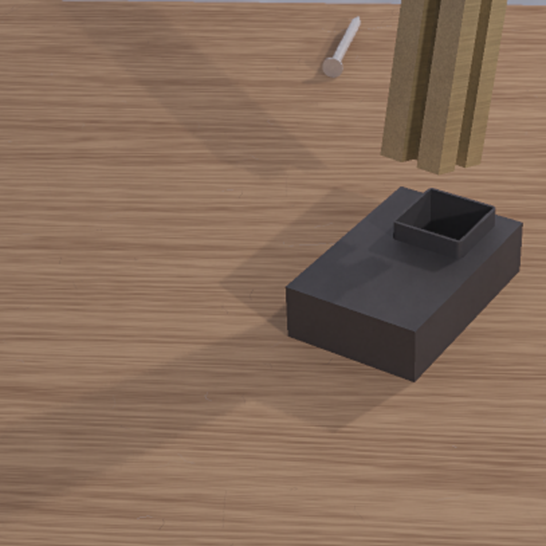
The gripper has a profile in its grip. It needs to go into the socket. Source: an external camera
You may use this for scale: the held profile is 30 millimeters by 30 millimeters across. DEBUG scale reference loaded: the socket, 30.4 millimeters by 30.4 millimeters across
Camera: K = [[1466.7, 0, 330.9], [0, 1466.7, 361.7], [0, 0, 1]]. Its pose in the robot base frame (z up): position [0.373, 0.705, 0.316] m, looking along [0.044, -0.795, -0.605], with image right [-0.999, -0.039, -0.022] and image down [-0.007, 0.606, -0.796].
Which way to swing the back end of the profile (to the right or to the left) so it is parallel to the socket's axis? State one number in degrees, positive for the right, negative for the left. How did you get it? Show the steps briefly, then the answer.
Bottom at (430, 159)
50 mm back along its center line: (448, 39)
If it were straight, that would be at (433, 48)
The difference has a component of 15.3 px to the right
At about 2.52 px/mm, that's 15.3 / 2.52 = 6.1 mm
Its back end leans asin(6.1 / 50) = 7° that way, so its bottom points to the left
So: -7
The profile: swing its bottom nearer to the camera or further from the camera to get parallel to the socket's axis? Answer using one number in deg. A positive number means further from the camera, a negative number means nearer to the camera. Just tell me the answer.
14
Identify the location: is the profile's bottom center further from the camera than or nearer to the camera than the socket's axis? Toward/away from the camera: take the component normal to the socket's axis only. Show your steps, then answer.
Bottom at (430, 159), socket at (444, 214)
Gap along the axis ≈ 23.8 mm
Pushed straight in, it lands at (429, 209)
Its miss has a component of 4.9 px further from the camera
Scale that way ≈ 1.24 px/mm
Offset = 4.9 / 1.24 = 4.0 mm
So: Further
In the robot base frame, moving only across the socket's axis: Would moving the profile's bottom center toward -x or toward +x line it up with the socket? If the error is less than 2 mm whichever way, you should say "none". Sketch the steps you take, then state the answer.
Move to the right ≈ 6.5 mm, along [-1.00, 0.03, 0.00]
Move further from the camera ≈ -3.9 mm, along [-0.03, -1.00, 0.00]
x: 6.5 × -1.0 + -3.9 × -0.03 = -6.4 mm
So: -x
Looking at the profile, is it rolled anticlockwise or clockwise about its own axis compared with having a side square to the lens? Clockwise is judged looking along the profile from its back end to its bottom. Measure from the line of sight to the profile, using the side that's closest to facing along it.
Clockwise
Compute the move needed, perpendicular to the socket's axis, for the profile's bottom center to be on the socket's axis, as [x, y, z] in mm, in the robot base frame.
[-6.4, 4.1, 0.0]
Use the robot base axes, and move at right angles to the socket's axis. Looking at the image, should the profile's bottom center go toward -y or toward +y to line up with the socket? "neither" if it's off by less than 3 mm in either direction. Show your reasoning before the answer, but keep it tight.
Move to the right ≈ 6.5 mm, along [-1.00, 0.03, 0.00]
Move further from the camera ≈ -3.9 mm, along [-0.03, -1.00, 0.00]
y: 6.5 × 0.03 + -3.9 × -1.0 = 4.1 mm
So: +y
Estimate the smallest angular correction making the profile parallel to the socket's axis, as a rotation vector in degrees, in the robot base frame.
[-13, 7, 0]
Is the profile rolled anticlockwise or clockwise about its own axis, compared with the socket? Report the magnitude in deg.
Clockwise, 8 degrees
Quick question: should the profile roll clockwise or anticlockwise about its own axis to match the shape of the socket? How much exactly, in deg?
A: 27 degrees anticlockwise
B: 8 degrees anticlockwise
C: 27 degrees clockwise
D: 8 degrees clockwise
B
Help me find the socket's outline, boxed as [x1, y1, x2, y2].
[395, 188, 493, 240]
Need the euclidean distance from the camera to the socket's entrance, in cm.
62.4 cm
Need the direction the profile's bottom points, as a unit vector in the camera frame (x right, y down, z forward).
[-0.12, 0.91, 0.41]
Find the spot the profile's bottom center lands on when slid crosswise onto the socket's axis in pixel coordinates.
(446, 164)
